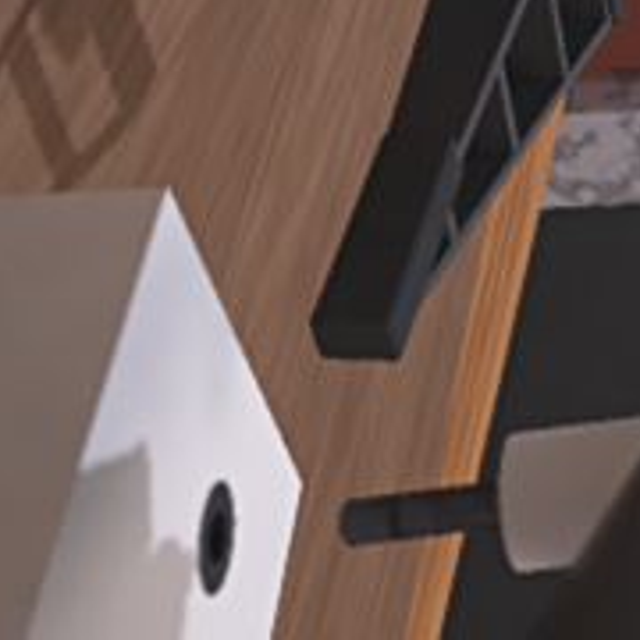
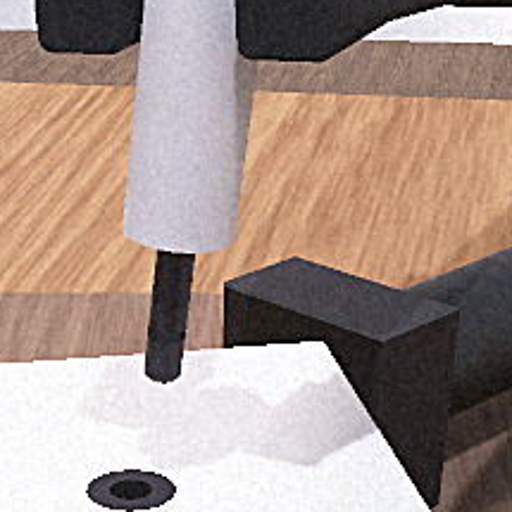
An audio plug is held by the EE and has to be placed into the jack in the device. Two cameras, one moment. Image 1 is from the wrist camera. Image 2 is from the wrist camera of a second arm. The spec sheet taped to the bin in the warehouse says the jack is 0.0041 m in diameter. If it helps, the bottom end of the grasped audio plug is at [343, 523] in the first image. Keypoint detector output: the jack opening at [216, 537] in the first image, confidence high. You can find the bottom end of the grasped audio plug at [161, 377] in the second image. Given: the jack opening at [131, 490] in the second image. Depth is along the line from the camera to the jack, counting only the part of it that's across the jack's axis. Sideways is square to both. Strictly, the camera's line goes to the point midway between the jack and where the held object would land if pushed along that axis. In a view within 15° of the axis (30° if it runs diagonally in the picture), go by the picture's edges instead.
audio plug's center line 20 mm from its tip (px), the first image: [592, 492]
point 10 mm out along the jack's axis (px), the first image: [340, 531]
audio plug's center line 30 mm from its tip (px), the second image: [200, 46]
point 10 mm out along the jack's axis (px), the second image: [130, 395]
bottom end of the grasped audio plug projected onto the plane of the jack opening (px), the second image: [161, 482]
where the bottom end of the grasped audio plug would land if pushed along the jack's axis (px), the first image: [203, 530]
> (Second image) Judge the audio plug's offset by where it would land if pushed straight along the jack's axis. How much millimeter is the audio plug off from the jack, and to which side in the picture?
2.9 mm to the right
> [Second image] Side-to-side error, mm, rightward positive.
2.9 mm
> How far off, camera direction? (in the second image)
1.5 mm too far from the camera.
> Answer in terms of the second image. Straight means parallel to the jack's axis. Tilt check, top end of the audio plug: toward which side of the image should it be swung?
Left
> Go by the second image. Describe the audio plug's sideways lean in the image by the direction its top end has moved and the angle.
Right, 6°
